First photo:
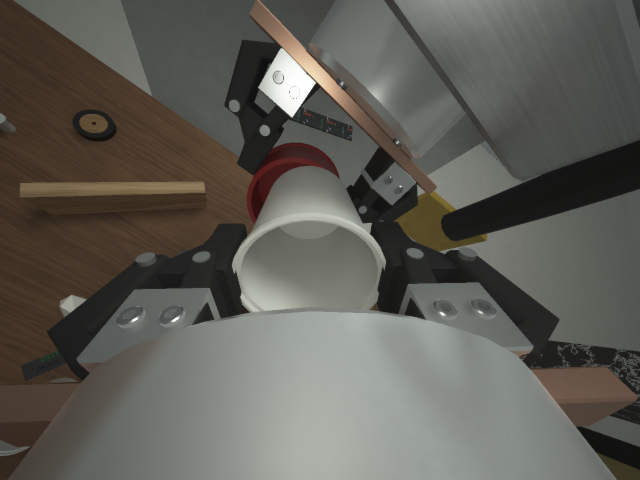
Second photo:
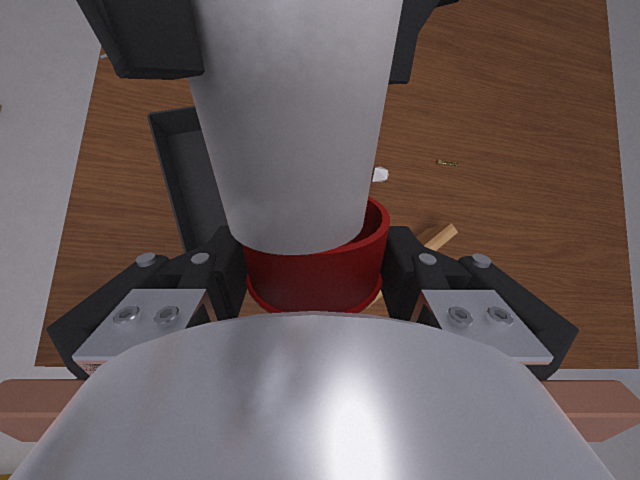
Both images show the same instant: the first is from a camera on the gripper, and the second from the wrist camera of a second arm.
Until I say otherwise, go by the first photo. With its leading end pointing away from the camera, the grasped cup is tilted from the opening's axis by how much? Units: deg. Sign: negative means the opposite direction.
0
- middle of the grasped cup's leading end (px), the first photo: [308, 206]
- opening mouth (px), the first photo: [295, 206]
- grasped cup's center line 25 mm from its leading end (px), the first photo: [309, 232]
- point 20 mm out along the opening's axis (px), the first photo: [293, 226]
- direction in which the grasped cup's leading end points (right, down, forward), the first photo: [-0.03, -0.57, 0.82]
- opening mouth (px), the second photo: [314, 210]
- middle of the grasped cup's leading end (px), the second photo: [297, 216]
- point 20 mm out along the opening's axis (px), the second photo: [314, 147]
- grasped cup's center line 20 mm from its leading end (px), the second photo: [294, 150]
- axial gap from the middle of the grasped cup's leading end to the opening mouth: 0 mm
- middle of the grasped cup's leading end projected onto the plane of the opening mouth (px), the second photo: [297, 216]
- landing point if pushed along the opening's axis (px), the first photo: [308, 206]
